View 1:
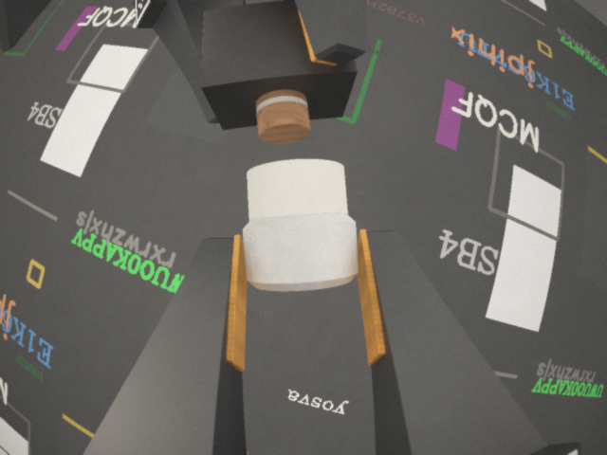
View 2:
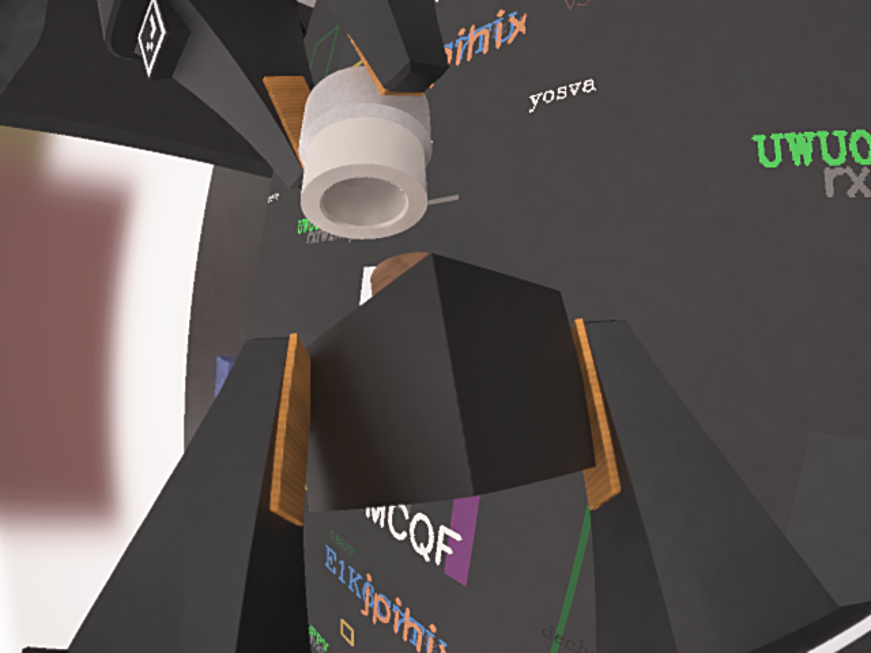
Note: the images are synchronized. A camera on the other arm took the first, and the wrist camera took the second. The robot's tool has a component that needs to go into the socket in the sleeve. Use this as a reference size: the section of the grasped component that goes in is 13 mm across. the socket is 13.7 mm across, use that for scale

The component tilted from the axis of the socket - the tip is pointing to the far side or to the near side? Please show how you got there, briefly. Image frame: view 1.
Tip at (284, 134)
30 mm back along its center line: (274, 41)
If it were straight, that would be at (279, 36)
The difference has a component of 4.3 px to the far side
At about 1.99 px/mm, that's 4.3 / 1.99 = 2.2 mm
Its back end leans asin(2.2 / 30) = 4° that way, so its tip points to the near side
=> near side

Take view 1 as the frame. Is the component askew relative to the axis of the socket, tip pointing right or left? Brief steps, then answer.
Tip at (284, 134)
30 mm back along its center line: (274, 41)
If it were straight, that would be at (279, 36)
The difference has a component of 5.5 px left
At about 3.56 px/mm, that's 5.5 / 3.56 = 1.5 mm
Its back end leans asin(1.5 / 30) = 3° that way, so its tip points right
=> right

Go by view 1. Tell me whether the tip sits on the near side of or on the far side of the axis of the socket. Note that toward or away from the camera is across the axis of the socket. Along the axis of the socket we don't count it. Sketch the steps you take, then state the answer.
View 1: tip at (284, 134), socket at (295, 171)
View 2: tip at (410, 272), socket at (364, 205)
Let g be the gap along the axis, d the offset away from view 1's camera, and s the offset to the right in view 1
s ≈ -2.0 mm
In view 1 it looks 9.3 mm out along the axis: 0.98 g - 0.21 d = 9.3
In view 2 it looks 7.5 mm across the axis (right is positive): 0.84 d - 0.54 s = 7.5
Solving: g = 11.1 mm, d = 7.6 mm
=> far side
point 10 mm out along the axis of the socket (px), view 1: (292, 128)
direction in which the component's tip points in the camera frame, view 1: [0.12, 0.98, -0.12]
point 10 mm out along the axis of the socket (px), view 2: (363, 258)
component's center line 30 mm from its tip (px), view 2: (440, 465)
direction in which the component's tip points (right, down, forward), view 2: [-0.16, -0.92, 0.36]
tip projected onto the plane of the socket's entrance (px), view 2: (407, 214)
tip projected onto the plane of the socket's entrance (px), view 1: (287, 178)

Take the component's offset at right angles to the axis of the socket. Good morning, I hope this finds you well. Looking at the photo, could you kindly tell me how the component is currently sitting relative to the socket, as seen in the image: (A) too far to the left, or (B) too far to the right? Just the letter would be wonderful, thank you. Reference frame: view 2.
B
